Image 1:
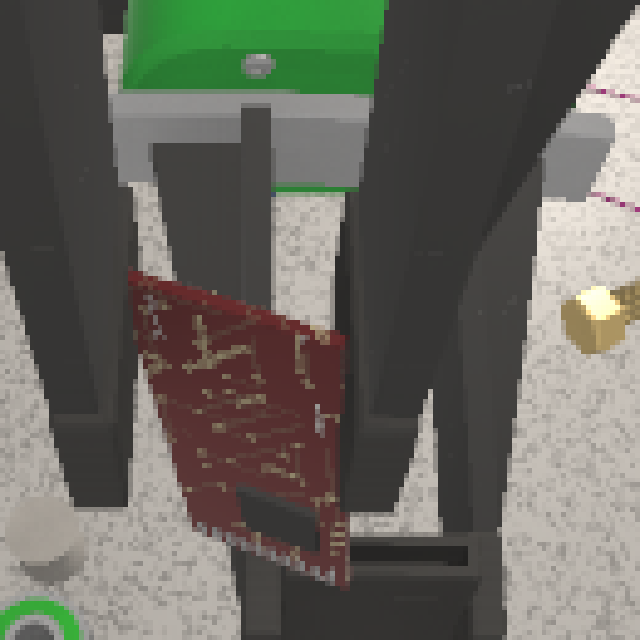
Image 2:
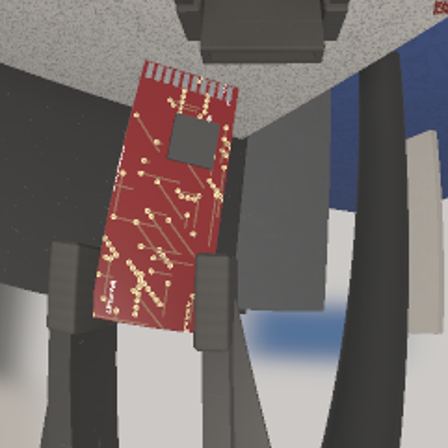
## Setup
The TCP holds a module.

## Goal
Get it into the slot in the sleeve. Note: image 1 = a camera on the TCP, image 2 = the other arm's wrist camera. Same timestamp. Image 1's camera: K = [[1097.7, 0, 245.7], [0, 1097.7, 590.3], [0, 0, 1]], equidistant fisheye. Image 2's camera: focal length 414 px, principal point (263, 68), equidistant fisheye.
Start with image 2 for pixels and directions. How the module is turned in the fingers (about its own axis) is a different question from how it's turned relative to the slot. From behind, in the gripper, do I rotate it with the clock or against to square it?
against

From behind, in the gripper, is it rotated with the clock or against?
with

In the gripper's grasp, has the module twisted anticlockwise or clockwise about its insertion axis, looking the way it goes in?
Clockwise

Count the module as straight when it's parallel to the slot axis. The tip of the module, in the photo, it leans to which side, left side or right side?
right

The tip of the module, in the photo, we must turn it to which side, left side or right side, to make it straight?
left

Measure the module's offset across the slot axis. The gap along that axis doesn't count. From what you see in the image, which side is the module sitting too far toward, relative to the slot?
The left

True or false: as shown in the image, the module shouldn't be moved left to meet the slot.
True

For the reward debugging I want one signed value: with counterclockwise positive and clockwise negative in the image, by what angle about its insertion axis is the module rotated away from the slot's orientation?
-24.7°

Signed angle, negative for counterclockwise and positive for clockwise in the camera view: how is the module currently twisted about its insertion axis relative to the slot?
24.7°

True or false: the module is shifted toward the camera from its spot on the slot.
False

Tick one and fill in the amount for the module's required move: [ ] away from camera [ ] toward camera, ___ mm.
Toward camera, 4 mm

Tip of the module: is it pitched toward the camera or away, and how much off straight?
Toward, 2.4°

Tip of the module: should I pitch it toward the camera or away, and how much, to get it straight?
Away, 2.4°

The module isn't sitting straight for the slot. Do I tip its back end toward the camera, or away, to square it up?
Toward
